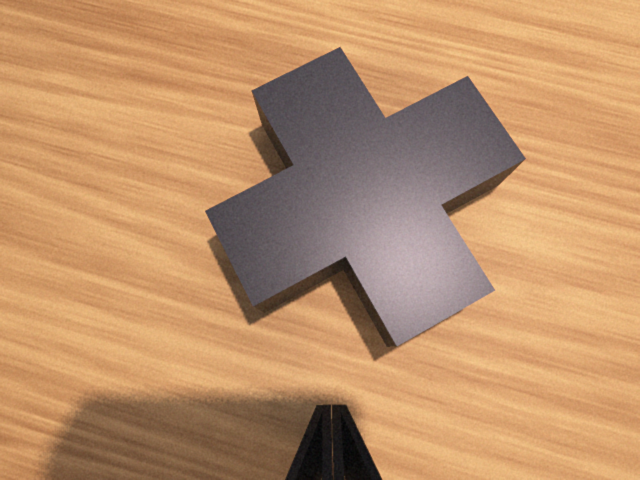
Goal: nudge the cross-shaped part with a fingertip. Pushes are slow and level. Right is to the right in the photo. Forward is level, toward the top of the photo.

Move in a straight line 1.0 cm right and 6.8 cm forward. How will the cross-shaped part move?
It slides along with almost no turn.

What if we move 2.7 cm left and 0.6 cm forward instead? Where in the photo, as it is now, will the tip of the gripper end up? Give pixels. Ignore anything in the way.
(219, 406)

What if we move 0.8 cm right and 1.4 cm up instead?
(373, 444)
